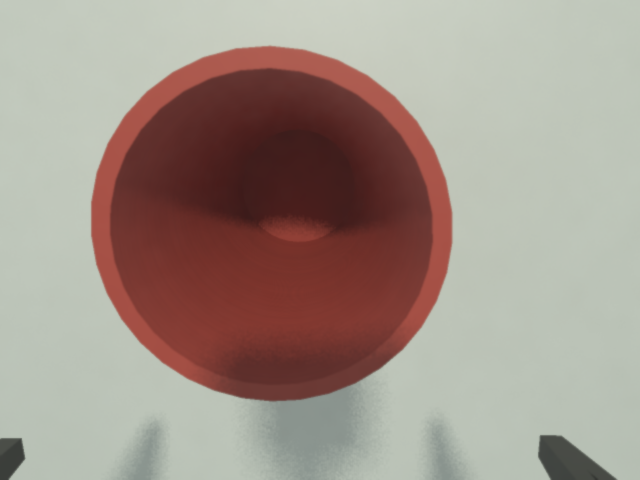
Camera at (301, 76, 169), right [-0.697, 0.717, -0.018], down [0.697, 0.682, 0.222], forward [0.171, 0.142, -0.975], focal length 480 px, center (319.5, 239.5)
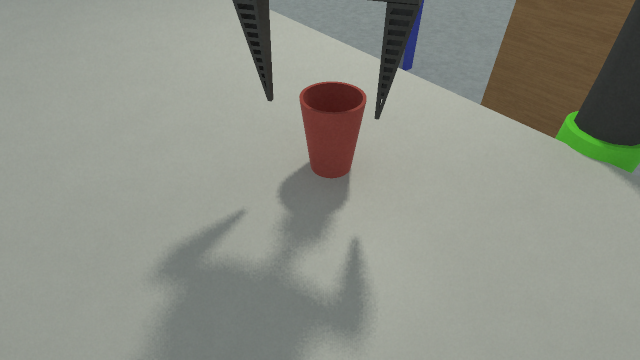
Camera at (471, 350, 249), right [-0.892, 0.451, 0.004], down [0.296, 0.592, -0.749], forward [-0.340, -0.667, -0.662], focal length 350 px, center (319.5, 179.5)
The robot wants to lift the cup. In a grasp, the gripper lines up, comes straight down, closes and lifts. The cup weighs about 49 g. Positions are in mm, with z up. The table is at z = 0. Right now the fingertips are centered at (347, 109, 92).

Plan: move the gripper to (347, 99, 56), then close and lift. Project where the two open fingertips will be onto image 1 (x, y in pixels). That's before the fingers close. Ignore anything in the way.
(80, 335) and (452, 332)

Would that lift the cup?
No
